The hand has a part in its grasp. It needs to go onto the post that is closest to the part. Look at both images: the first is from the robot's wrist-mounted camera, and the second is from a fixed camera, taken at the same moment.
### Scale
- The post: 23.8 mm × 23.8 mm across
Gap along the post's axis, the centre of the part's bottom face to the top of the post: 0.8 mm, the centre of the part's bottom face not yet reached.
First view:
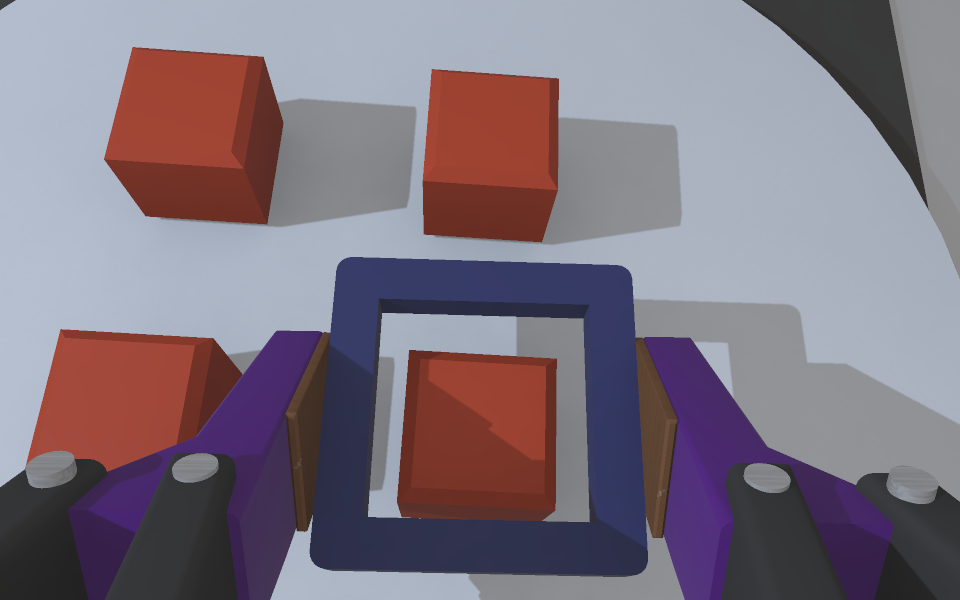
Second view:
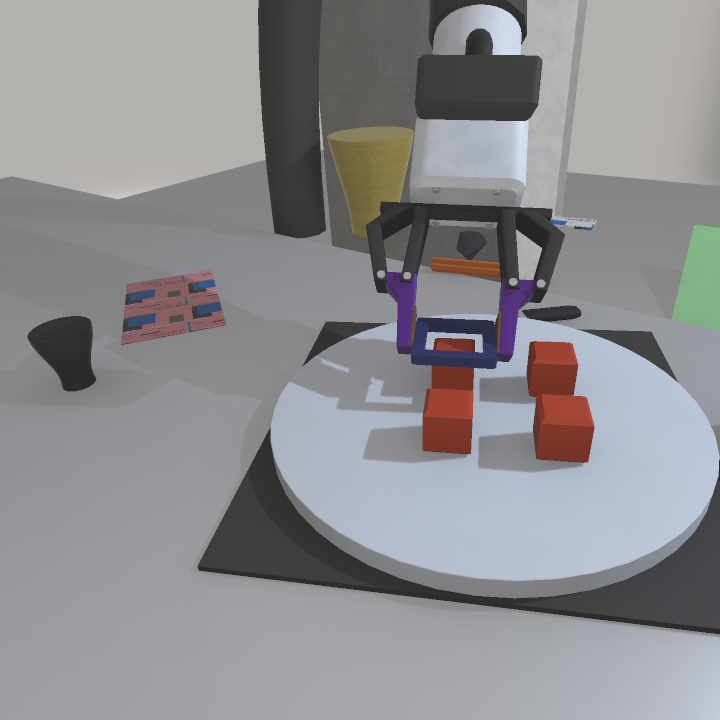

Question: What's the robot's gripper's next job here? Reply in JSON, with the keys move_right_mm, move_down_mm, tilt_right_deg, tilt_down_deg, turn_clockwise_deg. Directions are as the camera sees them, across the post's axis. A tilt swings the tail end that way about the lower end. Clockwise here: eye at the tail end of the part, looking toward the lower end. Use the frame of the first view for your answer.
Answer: {"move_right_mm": 0.0, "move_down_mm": 1.3, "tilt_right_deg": 2, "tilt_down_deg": 0, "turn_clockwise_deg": 1}
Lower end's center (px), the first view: [481, 414]
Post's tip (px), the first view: [480, 424]
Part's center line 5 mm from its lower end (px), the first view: [482, 406]
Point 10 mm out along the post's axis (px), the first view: [485, 409]
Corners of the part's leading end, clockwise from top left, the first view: [342, 272], [623, 280], [639, 577], [315, 570]
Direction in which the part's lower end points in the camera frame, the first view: [-0.03, 0.37, 0.93]
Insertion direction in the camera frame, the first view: [-0.06, 0.36, 0.93]
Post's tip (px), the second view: [454, 346]
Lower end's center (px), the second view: [454, 346]
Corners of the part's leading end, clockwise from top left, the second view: [417, 326], [493, 329], [496, 369], [410, 364]
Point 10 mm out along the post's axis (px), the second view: [454, 331]
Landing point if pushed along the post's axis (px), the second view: [454, 347]
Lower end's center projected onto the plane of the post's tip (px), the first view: [480, 416]
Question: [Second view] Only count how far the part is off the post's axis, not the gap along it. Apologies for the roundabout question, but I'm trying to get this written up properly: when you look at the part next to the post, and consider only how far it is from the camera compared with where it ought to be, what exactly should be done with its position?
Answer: Move it farther from the camera
